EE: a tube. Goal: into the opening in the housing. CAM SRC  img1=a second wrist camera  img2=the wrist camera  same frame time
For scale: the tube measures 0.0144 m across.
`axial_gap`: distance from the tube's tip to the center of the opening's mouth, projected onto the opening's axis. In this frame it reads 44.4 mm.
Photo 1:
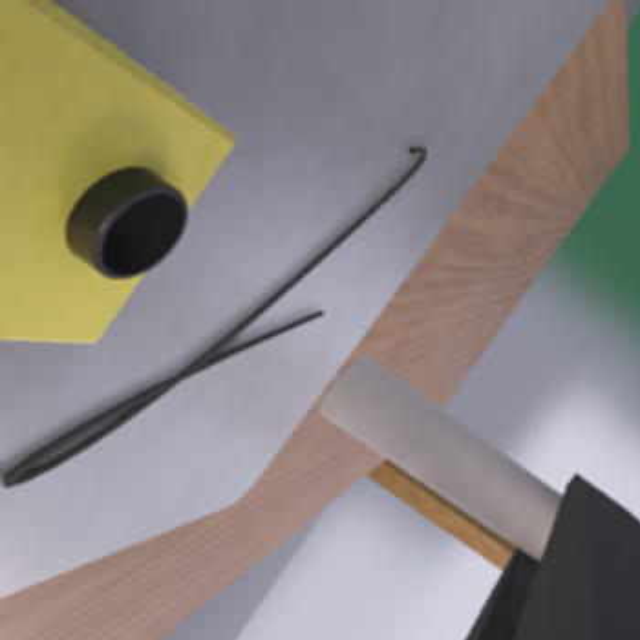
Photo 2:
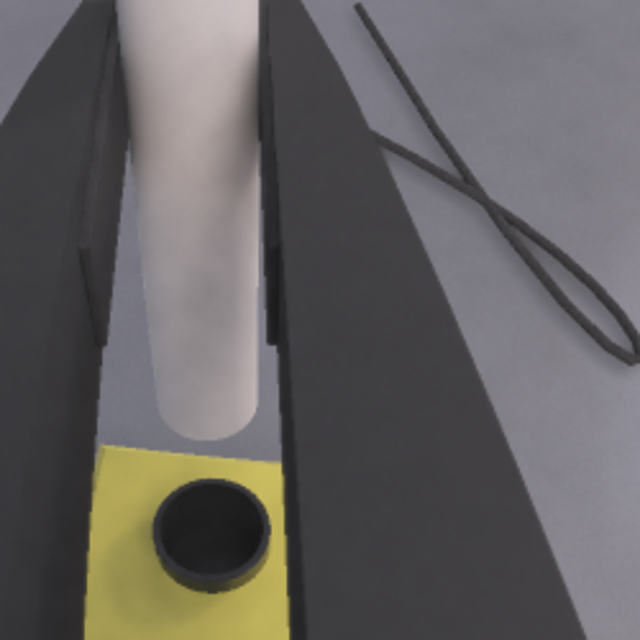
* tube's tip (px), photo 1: (342, 383)
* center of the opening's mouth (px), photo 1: (145, 235)
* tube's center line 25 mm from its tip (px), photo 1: (447, 456)
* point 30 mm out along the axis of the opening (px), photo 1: (281, 333)
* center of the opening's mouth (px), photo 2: (211, 528)
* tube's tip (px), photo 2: (207, 399)
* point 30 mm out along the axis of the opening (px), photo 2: (202, 452)
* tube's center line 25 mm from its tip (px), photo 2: (200, 284)
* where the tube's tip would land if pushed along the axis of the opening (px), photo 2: (219, 523)
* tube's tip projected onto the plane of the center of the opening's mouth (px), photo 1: (145, 241)
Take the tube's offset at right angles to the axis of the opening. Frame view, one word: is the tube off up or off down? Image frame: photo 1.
down
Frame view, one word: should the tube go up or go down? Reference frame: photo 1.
up
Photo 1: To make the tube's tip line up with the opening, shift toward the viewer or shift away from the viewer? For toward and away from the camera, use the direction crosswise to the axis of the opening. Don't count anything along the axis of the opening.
toward
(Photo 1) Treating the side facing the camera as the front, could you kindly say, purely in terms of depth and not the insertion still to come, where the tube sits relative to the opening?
Behind it
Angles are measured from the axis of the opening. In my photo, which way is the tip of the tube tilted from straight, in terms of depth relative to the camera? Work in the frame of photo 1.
Toward the camera
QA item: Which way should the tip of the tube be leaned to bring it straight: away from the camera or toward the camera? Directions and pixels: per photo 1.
The tip should be leaned 5° away from the camera.
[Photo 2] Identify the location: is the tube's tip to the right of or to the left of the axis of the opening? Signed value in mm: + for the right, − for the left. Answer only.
+1
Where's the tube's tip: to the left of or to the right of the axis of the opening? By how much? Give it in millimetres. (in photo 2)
1 mm right
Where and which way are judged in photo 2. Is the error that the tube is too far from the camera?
Yes
